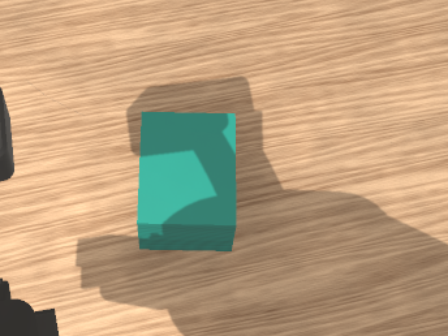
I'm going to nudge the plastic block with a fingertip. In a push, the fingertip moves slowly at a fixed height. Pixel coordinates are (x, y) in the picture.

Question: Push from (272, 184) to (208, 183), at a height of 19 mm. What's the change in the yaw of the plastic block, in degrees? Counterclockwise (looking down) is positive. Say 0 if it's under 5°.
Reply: 0
